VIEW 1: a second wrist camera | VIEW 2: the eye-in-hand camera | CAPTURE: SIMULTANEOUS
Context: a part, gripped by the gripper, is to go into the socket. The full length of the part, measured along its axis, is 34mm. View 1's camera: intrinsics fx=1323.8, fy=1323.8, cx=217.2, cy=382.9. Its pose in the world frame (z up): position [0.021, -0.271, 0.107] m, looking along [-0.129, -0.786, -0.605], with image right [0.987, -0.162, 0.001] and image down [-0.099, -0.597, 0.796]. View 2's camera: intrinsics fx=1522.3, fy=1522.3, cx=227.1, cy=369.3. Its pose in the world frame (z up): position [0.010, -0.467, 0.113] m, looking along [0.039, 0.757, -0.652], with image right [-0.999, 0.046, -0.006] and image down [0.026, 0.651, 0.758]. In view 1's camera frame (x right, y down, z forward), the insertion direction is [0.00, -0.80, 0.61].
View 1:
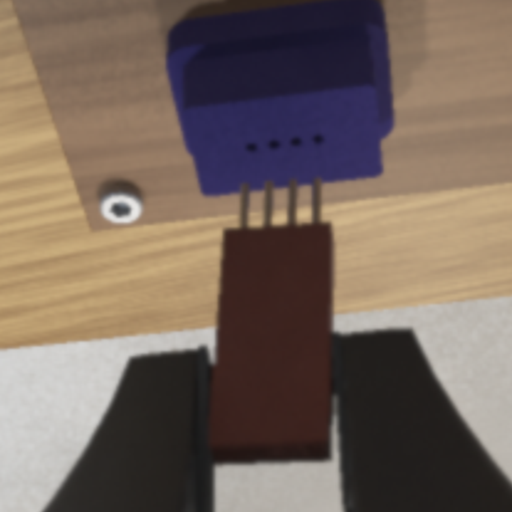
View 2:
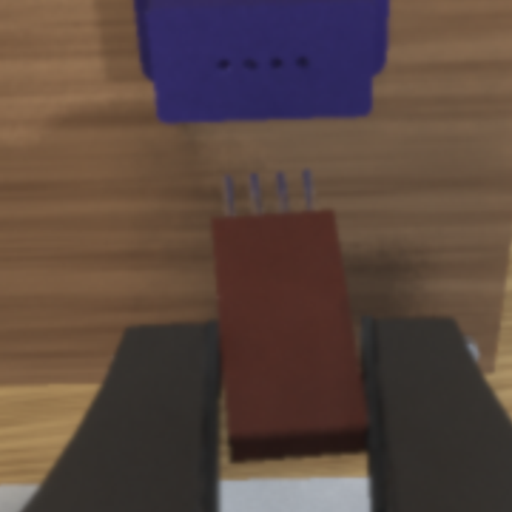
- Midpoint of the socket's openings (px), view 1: (284, 143)
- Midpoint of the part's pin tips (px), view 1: (281, 183)
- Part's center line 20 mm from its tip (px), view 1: (275, 335)
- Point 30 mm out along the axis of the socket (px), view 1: (294, 349)
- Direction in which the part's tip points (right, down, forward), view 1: [0.06, -0.83, 0.56]
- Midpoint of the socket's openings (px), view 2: (262, 64)
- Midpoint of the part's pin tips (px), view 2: (266, 176)
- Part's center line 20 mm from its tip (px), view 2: (284, 325)
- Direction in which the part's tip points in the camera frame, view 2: [-0.06, -0.72, 0.69]
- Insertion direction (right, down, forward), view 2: [0.01, -0.76, 0.65]
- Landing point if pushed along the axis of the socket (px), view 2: (265, 101)
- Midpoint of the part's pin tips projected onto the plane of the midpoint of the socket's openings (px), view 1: (278, 113)
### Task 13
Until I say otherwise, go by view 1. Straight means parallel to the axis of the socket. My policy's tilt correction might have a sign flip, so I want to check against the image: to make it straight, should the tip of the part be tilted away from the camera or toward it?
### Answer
The tip should be tilted away from the camera.
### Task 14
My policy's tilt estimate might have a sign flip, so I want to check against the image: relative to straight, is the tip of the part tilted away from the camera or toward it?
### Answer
The tip is tilted toward the camera.
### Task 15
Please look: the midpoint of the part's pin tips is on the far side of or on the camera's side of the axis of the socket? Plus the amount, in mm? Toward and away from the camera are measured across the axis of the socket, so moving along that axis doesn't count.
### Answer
5 mm to the camera's side
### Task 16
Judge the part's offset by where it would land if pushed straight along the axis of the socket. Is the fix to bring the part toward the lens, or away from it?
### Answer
Away from the lens, 5 mm.
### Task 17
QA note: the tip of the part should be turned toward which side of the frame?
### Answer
Left
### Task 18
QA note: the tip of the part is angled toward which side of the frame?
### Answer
Right
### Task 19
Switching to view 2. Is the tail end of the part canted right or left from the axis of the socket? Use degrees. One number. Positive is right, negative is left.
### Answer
4
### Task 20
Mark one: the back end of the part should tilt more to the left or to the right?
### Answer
left
